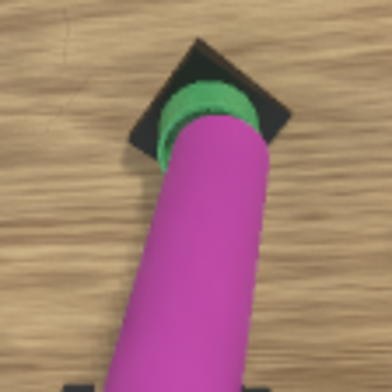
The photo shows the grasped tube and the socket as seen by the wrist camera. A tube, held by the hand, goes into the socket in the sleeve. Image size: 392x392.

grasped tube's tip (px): (220, 160)
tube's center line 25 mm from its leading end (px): (209, 217)
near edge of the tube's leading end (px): (217, 114)
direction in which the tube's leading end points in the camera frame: [0.11, -0.65, 0.75]
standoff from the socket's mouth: 14.3 mm
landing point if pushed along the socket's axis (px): (218, 134)

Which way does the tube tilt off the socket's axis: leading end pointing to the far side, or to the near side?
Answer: near side

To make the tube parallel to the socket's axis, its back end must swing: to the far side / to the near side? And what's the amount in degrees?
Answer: 2° to the near side

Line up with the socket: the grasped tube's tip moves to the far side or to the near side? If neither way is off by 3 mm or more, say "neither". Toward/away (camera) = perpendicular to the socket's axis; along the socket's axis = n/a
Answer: far side

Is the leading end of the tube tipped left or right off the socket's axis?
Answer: right
